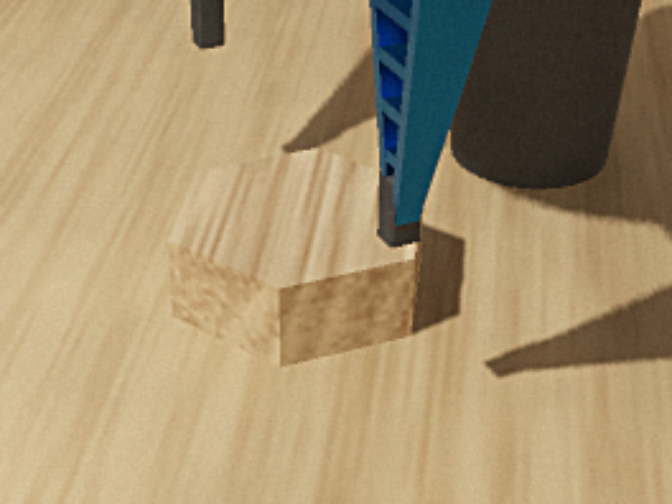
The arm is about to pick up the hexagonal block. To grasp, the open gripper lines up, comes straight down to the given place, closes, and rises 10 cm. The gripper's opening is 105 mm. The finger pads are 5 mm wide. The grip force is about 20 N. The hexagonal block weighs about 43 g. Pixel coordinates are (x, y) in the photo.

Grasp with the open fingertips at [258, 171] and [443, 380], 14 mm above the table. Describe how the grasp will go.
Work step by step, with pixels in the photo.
Way in: clear.
The fingers overlap it by 9 mm from their tips.
Width at the pads: 60 mm
Once gripped, the pads press on it head-on.
Weight: about 43 g
Center of mass: [299, 250], 5 mm horizontally from the middle of where it's gripped
The pads can hold that.
Answer: It's held firmly, and lifts cleanly.
